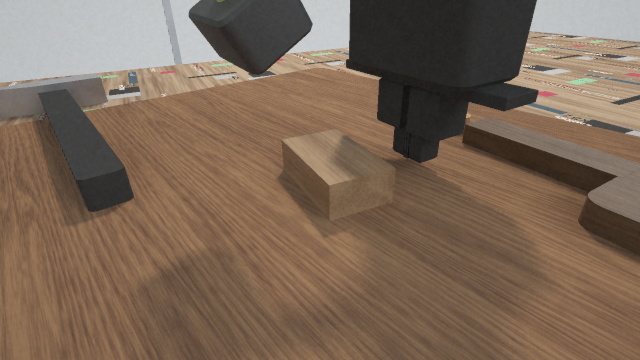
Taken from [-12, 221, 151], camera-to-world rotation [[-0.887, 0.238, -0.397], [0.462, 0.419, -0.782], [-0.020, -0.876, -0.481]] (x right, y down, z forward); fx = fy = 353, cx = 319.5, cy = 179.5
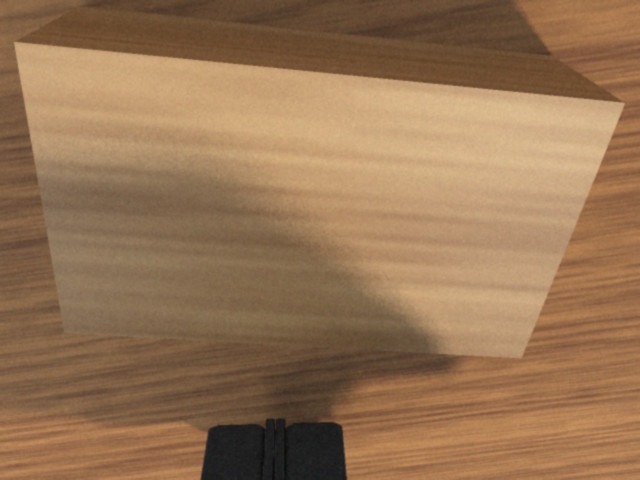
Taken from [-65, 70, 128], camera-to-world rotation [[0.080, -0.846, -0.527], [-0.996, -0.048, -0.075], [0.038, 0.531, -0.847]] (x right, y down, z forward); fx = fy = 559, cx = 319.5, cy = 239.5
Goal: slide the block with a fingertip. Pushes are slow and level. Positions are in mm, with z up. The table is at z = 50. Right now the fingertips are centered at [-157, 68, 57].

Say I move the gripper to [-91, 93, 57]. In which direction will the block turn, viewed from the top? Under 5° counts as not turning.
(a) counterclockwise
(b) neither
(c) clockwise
c
